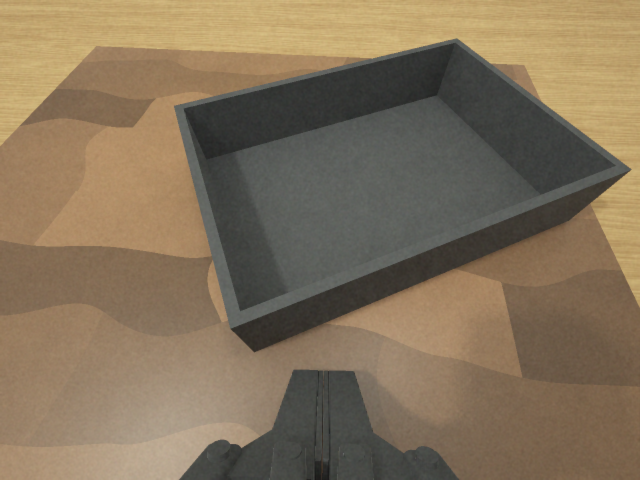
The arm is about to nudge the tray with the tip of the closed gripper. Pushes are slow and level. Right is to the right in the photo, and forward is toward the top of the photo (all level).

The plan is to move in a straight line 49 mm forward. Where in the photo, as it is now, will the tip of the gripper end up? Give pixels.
(323, 260)

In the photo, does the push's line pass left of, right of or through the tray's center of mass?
Left of it

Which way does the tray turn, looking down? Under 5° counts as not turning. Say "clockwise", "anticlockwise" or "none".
clockwise

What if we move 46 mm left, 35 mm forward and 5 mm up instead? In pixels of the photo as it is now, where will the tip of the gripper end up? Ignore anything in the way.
(206, 284)
